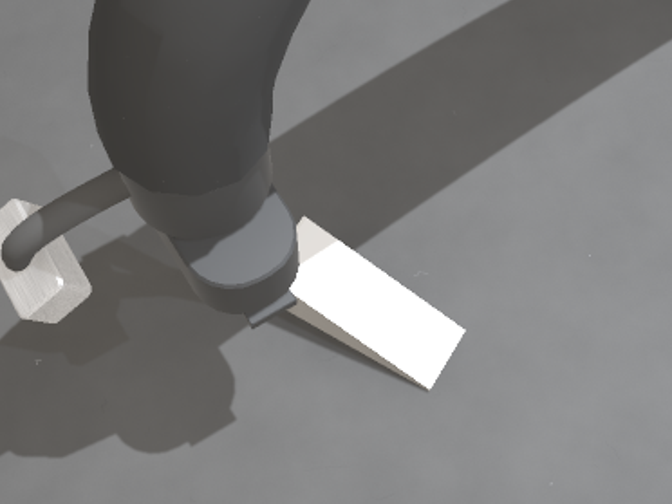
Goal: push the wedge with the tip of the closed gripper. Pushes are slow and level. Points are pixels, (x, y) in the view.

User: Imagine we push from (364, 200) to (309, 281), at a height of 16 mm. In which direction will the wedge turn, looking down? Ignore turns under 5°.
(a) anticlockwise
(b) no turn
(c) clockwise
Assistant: a
